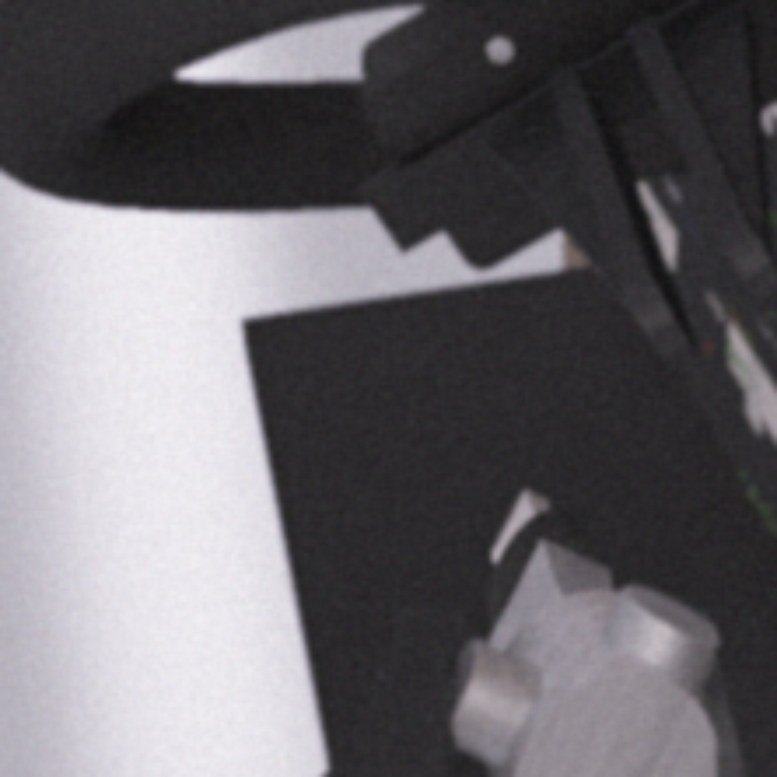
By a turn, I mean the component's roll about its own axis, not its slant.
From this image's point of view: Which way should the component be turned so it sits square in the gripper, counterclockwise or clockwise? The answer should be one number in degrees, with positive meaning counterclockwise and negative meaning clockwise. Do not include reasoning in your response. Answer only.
27
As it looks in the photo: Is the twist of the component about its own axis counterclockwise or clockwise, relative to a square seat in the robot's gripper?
clockwise
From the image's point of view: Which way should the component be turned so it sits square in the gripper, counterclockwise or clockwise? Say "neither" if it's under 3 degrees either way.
counterclockwise
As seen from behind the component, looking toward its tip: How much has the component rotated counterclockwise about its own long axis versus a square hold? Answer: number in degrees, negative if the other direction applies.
-27
